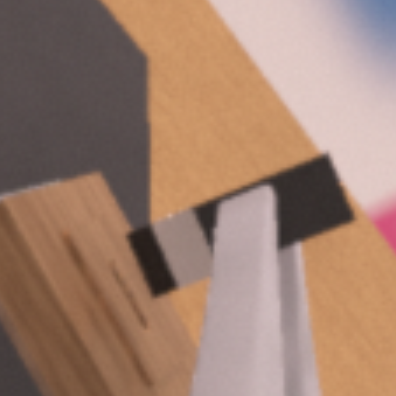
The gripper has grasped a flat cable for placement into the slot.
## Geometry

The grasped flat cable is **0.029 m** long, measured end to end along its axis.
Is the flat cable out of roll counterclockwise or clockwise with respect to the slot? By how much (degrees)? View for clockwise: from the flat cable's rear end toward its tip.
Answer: counterclockwise, 3 degrees
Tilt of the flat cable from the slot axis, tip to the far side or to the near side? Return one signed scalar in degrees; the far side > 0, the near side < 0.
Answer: -1
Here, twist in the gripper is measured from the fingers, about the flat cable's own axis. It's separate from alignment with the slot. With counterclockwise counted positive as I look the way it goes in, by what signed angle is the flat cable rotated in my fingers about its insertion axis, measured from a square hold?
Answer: -28°
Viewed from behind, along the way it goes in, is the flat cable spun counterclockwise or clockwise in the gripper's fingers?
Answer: clockwise
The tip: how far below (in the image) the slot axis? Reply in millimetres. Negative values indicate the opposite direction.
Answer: -2.8
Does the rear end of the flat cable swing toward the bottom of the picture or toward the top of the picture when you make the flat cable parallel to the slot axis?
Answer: up
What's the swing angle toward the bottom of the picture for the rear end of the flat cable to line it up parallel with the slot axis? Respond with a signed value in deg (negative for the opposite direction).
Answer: -7
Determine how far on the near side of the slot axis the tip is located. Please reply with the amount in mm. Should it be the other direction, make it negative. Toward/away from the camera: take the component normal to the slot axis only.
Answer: 0.1
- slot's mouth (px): (129, 295)
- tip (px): (139, 266)
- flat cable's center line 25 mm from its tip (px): (311, 198)
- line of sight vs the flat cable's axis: 69 degrees
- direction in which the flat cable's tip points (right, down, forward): [-0.90, 0.35, 0.24]
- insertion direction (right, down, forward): [-0.85, 0.46, 0.27]
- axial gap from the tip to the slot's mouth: 3.4 mm
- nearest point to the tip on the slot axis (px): (150, 284)
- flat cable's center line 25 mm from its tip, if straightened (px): (300, 177)
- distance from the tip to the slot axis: 2.8 mm
